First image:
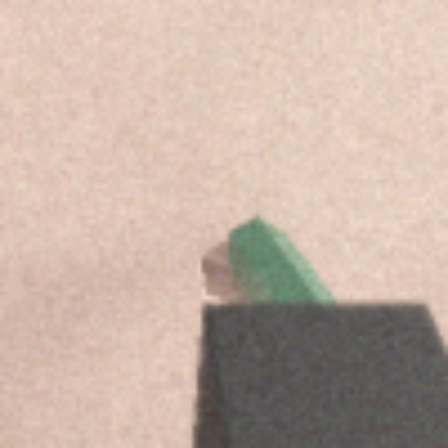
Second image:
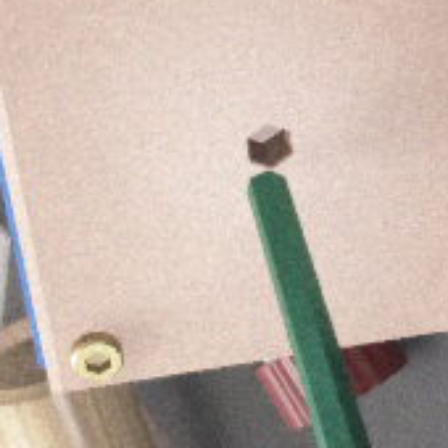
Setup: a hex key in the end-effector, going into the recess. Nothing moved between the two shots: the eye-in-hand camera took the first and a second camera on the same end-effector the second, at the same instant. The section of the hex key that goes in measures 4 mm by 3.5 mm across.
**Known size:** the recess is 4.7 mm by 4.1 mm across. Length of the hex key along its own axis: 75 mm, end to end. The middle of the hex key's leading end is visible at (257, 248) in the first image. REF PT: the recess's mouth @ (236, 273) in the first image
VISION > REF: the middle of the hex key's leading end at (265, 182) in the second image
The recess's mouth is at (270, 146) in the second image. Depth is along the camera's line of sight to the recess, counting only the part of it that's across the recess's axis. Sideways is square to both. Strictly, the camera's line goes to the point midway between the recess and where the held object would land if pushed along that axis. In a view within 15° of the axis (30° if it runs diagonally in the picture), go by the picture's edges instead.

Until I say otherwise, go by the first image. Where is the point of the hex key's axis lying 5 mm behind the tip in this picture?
(272, 271)
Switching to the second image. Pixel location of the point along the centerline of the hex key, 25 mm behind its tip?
(333, 410)
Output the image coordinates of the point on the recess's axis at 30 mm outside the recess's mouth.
(357, 348)
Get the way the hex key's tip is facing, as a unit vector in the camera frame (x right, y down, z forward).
[-0.06, -0.64, 0.76]
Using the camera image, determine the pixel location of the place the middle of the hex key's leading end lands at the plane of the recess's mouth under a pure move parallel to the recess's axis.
(261, 172)
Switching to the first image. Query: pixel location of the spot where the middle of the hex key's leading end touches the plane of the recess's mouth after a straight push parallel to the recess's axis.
(250, 231)
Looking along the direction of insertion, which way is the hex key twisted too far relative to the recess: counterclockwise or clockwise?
clockwise
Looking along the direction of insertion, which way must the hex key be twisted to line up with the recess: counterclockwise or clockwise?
counterclockwise
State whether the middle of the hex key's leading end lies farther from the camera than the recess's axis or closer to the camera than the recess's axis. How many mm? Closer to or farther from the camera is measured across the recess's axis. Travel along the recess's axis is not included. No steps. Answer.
Closer, 2.3 mm
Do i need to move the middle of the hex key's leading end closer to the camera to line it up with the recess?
No
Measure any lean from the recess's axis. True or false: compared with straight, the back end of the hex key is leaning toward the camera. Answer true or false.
true
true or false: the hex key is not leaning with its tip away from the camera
false
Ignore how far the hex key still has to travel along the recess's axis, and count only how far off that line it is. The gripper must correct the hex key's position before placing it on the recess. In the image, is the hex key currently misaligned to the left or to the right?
To the right
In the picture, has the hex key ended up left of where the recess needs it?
No
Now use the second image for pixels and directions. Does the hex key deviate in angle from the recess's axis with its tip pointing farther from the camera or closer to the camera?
Closer
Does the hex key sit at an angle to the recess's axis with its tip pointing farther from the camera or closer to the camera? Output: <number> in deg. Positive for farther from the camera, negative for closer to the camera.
-15.0
